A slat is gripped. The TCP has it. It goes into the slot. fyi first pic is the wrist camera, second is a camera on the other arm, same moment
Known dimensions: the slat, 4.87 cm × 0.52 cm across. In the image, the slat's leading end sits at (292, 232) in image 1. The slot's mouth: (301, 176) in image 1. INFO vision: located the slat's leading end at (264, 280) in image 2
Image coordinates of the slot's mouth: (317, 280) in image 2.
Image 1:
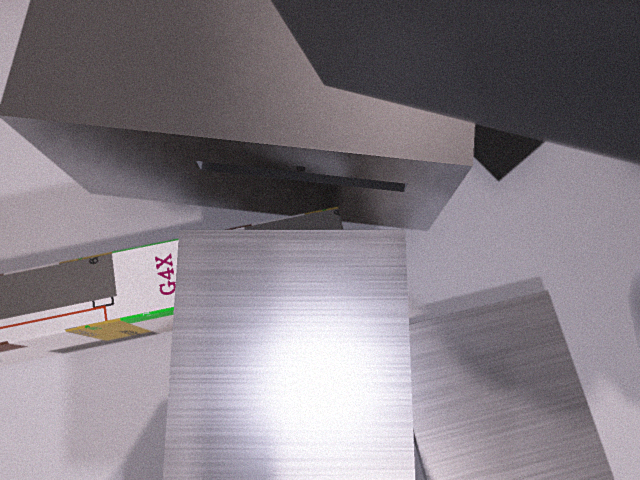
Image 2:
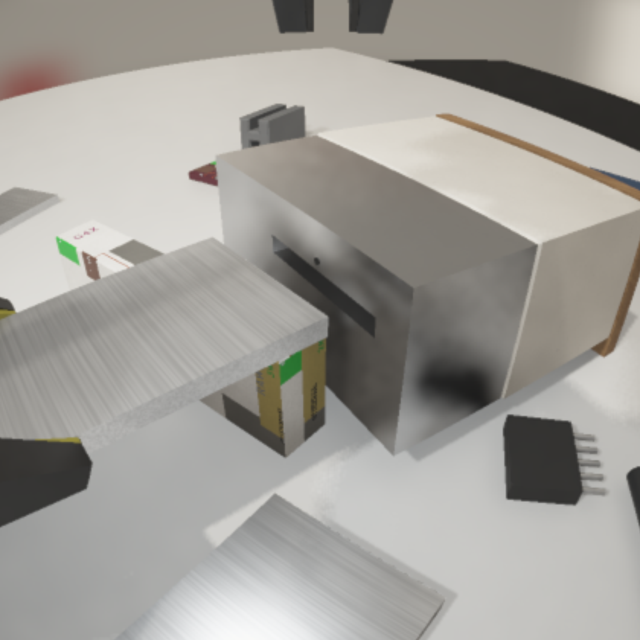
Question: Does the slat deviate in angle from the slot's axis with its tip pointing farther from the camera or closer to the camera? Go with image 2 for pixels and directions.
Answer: Farther
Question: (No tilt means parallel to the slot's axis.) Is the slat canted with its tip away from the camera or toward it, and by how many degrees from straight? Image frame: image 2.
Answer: Tip away from the camera, 5°
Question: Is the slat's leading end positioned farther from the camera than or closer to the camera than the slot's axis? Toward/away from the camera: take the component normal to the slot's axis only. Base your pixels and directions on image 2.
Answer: Closer
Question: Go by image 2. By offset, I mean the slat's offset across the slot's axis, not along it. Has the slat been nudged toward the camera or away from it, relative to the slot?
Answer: Toward it
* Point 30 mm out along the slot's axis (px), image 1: (285, 302)
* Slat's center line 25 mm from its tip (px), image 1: (291, 347)
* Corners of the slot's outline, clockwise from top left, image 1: (195, 160), (408, 183), (404, 192), (201, 170)
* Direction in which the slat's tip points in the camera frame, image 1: [0.00, -0.97, 0.25]
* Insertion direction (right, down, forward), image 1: [0.11, -0.96, 0.25]
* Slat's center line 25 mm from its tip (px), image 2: (170, 318)
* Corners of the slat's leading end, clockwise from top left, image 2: (213, 236), (328, 316), (328, 336), (215, 253)
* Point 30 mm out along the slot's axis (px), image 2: (209, 316)
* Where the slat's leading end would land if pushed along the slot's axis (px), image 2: (317, 263)
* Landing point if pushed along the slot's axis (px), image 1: (301, 168)
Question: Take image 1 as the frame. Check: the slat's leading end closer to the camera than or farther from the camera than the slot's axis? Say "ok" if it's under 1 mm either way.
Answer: Closer
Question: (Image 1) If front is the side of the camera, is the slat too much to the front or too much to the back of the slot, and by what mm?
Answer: Too much to the front, 4.9 mm.
